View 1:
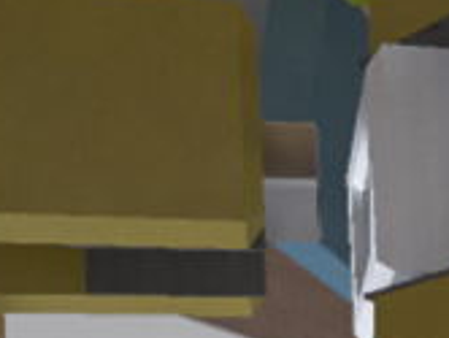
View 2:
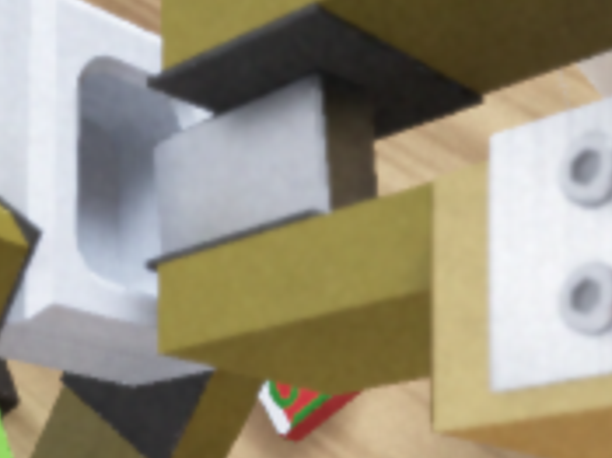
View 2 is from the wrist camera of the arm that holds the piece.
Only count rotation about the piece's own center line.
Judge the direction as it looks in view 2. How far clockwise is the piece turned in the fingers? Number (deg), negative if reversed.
-4.1
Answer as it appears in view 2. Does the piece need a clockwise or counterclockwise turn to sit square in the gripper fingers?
clockwise
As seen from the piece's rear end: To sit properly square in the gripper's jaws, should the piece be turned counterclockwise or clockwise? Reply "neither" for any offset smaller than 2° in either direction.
clockwise
